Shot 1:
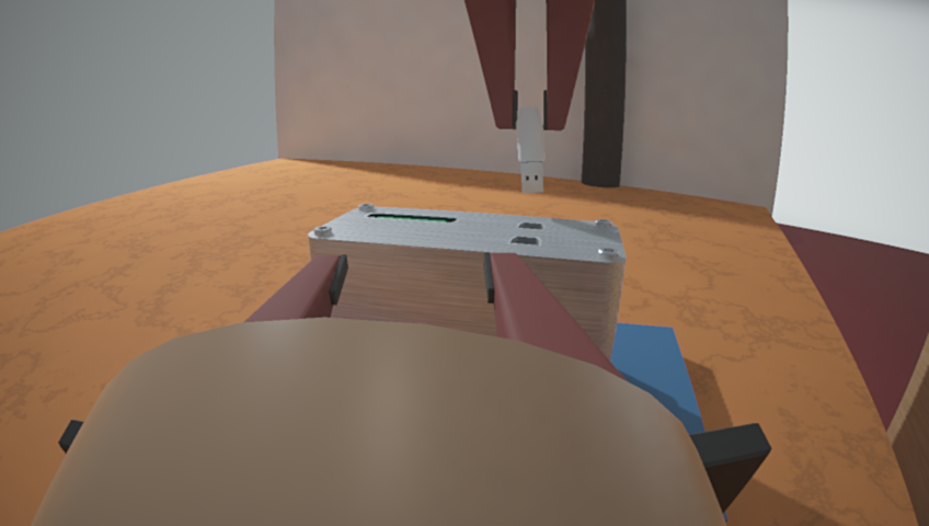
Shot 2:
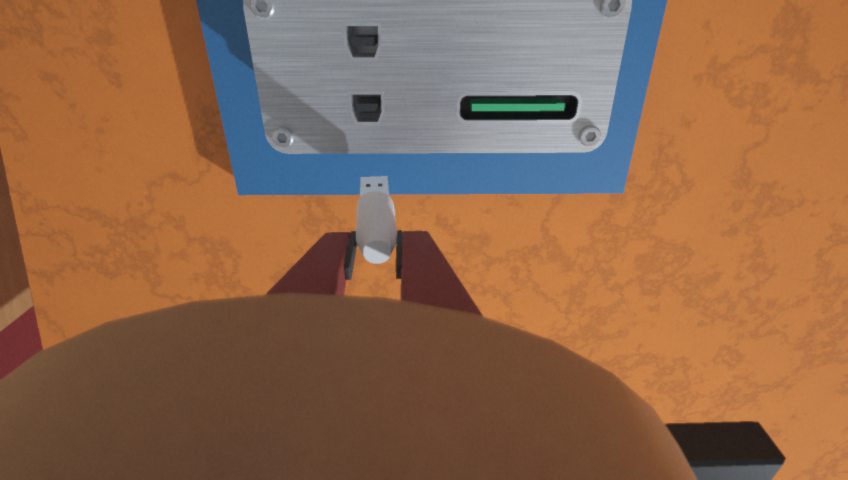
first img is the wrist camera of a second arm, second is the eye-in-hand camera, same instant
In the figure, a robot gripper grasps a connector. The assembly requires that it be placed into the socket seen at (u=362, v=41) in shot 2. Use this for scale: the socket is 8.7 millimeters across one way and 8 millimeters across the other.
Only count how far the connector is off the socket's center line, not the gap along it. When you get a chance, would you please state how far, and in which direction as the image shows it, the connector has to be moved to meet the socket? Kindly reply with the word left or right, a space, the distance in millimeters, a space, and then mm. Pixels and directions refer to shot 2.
left 1.9 mm

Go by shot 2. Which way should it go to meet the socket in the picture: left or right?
Left

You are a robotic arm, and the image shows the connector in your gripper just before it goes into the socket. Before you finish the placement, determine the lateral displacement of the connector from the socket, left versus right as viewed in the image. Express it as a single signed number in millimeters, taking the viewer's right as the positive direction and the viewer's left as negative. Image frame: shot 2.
+1.9 mm

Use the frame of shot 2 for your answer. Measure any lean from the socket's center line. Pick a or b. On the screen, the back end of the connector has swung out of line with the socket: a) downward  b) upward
a

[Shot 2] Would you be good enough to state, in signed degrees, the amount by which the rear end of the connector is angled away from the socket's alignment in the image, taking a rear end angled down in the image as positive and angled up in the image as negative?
+7°

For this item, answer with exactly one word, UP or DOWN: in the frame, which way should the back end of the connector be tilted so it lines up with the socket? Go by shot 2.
UP

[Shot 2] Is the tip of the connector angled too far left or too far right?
Too far left

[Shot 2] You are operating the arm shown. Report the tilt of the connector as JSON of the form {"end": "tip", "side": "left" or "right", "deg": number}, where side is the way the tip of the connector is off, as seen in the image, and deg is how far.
{"end": "tip", "side": "left", "deg": 6}

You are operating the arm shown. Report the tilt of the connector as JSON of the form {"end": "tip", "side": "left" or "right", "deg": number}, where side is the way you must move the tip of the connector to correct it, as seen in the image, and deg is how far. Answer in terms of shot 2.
{"end": "tip", "side": "right", "deg": 6}

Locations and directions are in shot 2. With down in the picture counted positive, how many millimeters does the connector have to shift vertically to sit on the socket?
-39.7 mm

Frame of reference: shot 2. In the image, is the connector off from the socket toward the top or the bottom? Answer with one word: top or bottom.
bottom
